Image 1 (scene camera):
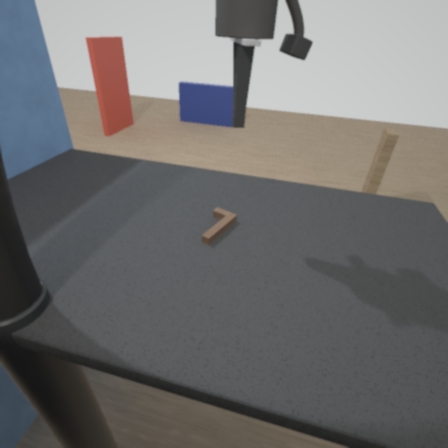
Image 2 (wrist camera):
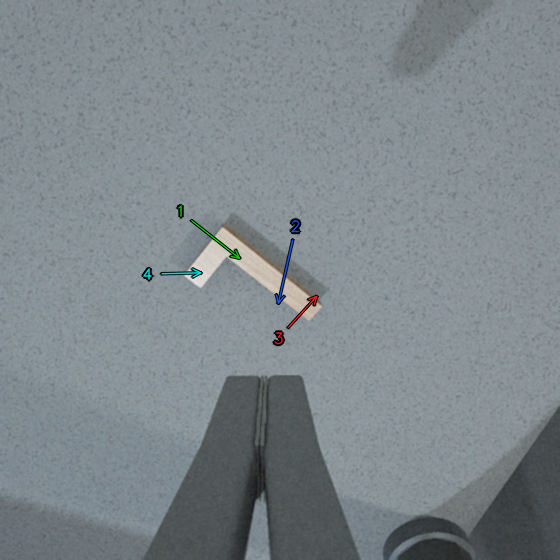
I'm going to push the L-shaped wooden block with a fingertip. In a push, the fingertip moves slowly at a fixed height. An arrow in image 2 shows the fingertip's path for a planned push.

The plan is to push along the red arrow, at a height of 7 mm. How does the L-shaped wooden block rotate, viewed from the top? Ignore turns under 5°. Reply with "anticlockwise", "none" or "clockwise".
anticlockwise
